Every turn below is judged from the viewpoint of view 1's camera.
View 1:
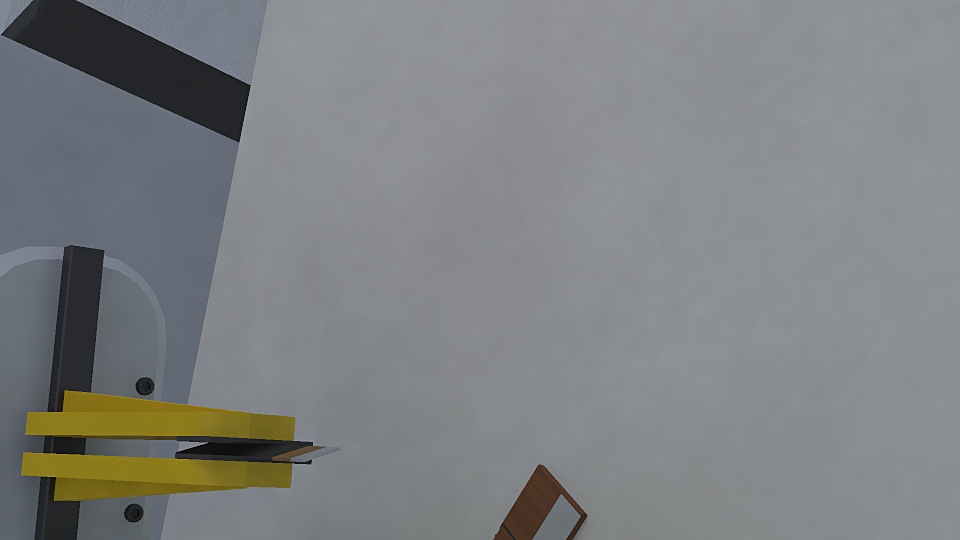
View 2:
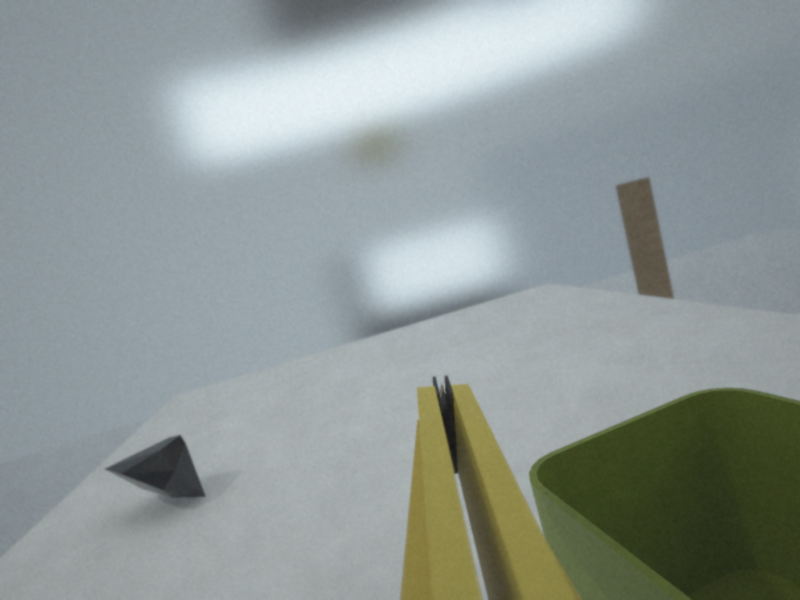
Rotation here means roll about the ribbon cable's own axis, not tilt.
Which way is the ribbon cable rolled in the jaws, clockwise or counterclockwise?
Counterclockwise
